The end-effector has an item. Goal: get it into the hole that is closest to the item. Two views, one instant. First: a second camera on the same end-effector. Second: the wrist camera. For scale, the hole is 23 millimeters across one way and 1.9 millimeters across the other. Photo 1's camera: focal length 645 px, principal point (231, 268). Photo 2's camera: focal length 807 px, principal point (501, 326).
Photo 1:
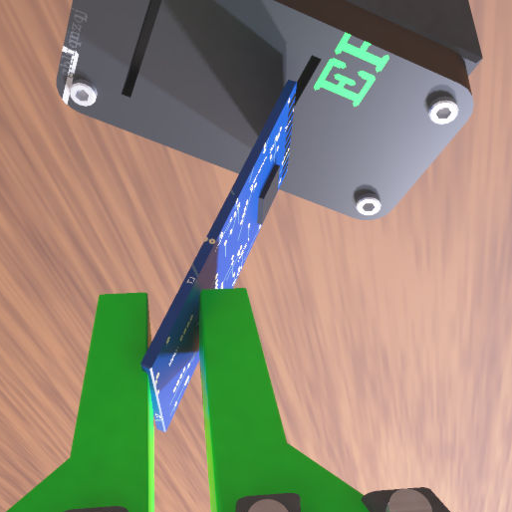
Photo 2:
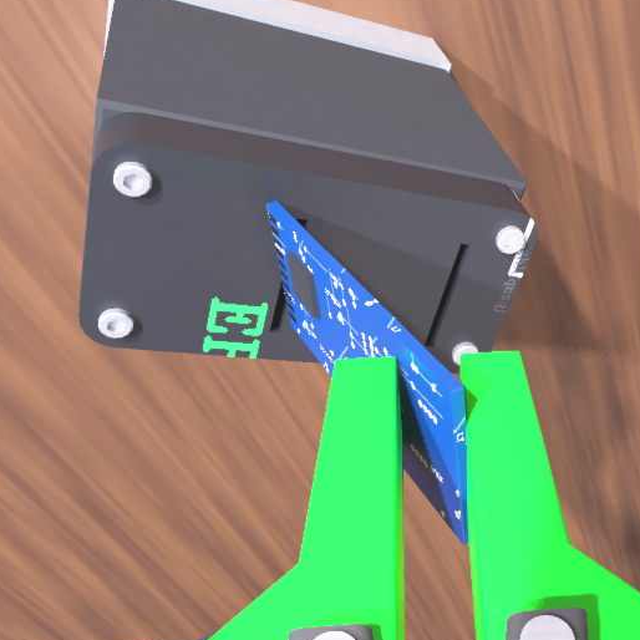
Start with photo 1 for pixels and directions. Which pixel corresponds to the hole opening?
(288, 107)
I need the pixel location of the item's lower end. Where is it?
(288, 128)
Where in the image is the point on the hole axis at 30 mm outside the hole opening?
(276, 218)
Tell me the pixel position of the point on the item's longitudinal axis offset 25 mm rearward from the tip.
(241, 223)
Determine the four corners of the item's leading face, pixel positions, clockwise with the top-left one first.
(288, 78), (297, 81), (287, 170), (280, 168)
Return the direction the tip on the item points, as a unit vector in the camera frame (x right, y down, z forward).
[0.36, -0.77, 0.53]
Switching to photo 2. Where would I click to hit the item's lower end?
(283, 265)
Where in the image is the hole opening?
(288, 278)
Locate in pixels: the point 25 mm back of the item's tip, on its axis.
(342, 332)
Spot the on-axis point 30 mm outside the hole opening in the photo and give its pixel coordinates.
(311, 394)
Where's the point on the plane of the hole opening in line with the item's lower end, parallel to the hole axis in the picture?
(282, 260)
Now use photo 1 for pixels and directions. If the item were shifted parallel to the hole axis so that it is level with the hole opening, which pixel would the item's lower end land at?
(288, 123)
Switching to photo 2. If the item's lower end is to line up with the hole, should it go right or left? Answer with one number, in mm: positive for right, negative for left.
0.3
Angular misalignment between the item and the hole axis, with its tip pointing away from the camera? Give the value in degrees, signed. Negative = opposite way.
6
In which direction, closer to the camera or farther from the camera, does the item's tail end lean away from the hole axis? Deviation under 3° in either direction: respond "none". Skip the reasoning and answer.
Closer
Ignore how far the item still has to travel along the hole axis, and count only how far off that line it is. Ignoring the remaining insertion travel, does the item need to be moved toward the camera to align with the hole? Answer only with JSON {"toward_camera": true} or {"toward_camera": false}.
{"toward_camera": false}
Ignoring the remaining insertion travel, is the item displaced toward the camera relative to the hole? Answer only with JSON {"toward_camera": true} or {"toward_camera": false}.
{"toward_camera": true}
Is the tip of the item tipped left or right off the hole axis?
Left
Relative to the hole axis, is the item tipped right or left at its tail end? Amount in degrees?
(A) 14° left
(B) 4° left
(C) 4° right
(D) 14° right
D
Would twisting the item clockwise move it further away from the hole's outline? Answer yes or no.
No
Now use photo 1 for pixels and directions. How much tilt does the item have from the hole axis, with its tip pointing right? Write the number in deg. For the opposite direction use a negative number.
14
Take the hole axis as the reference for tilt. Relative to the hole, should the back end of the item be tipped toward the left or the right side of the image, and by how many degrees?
Toward the right side, 14 degrees
